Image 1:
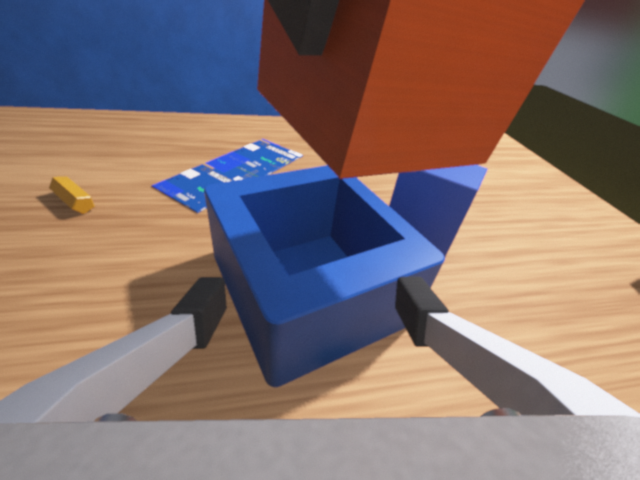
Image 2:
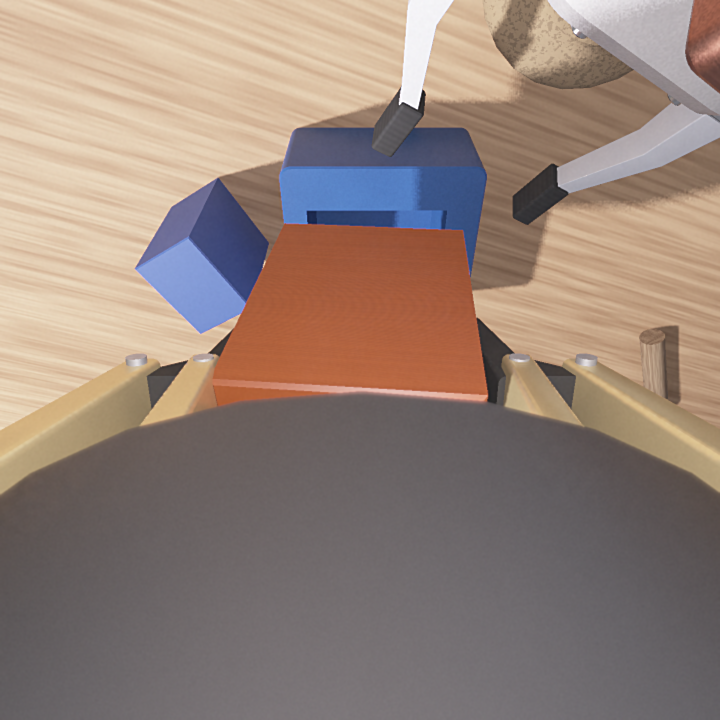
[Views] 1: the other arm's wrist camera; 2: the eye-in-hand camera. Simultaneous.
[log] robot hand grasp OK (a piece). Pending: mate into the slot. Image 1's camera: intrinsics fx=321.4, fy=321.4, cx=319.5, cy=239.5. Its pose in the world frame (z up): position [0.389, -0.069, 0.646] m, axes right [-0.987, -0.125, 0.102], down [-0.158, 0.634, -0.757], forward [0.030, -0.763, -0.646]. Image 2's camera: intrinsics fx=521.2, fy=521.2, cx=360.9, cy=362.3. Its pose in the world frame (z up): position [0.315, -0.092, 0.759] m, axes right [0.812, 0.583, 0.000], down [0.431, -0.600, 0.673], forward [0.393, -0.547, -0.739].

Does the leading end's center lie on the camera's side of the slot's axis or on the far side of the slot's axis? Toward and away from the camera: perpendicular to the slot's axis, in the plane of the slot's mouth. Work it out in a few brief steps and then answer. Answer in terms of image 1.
Image 1: leading end at (367, 127), slot at (319, 216)
Image 2: leading end at (371, 301), slot at (375, 270)
Let g be the gap along the axis, d the offset away from image 1's camera, and s the offset to the right in image 1
s ≈ 13.4 mm
In image 1 it looks 32.2 mm out along the axis: 0.81 g + 0.59 d - 0.03 s = 32.2
In image 2 it looks -1.8 mm across the axis (right is positive): -0.62 d - 0.78 s = -1.8
Solving: g = 50.4 mm, d = -14.0 mm
Answer: Camera's side

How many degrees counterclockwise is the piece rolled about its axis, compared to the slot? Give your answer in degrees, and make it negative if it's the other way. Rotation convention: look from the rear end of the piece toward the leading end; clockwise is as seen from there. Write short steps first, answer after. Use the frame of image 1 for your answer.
Across its leading end, its midline runs from (293, 128) to (424, 127)
Matched to the slot, that would run from (293, 128) to (424, 127)
So it's rolled about 0°
Answer: 0

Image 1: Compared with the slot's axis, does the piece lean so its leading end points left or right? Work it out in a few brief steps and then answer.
Leading end at (367, 127)
30 mm back along its center line: (398, 26)
If it were straight, that would be at (387, 23)
The difference has a component of 11.2 px right
At about 3.54 px/mm, that's 11.2 / 3.54 = 3.2 mm
Its rear end leans asin(3.2 / 30) = 6° that way, so its leading end points left
Answer: Left
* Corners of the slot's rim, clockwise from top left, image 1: (239, 195), (339, 176), (405, 239), (287, 276)
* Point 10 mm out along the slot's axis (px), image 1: (321, 198)
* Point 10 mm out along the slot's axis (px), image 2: (375, 283)
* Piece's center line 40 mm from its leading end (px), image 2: (362, 371)
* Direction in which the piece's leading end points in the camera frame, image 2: [0.09, -0.62, 0.78]
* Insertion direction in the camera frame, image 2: [0.00, -0.67, 0.74]
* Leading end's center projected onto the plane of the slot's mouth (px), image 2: (369, 233)
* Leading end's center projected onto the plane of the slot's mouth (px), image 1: (344, 239)

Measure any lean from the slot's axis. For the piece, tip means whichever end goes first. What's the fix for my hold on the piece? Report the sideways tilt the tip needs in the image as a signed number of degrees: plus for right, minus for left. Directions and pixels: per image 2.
-5°

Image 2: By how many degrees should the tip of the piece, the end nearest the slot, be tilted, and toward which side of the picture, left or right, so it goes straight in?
5° to the left

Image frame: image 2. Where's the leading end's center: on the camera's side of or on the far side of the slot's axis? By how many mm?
Camera's side, 19.2 mm

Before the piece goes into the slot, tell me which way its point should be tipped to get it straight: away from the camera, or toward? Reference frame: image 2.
Toward

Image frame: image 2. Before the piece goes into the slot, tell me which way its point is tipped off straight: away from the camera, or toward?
Away
